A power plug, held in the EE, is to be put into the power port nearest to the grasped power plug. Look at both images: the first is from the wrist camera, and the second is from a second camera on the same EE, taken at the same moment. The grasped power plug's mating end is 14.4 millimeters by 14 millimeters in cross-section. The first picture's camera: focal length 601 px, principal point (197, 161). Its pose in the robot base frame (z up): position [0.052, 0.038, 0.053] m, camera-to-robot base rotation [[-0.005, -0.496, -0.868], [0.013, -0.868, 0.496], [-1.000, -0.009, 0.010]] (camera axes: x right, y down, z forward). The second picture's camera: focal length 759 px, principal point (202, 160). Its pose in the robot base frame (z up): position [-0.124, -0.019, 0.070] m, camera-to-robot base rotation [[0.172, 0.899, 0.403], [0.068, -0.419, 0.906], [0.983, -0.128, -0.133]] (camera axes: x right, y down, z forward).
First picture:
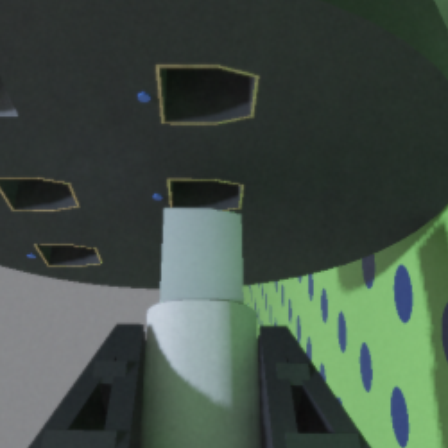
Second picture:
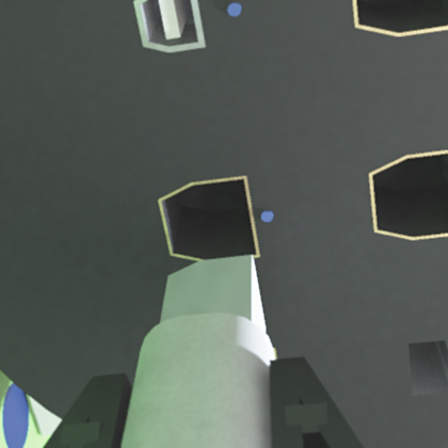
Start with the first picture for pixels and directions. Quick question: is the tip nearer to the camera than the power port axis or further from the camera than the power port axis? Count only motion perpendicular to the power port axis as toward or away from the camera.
Nearer
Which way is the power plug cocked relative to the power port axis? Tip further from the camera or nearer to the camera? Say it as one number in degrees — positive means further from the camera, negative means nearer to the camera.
2
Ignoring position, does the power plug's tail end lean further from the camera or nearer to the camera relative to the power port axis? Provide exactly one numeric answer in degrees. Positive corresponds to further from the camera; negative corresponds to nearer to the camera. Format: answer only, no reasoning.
-2
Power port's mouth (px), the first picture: (205, 196)
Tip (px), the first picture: (202, 224)
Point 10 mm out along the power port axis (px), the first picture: (205, 240)
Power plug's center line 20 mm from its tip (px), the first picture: (201, 329)
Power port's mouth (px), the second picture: (208, 222)
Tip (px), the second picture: (216, 295)
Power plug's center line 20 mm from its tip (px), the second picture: (209, 381)
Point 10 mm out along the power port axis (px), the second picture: (204, 253)
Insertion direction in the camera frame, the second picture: [0.07, -0.42, 0.91]
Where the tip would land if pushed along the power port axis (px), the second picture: (219, 262)
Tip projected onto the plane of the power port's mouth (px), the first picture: (203, 178)
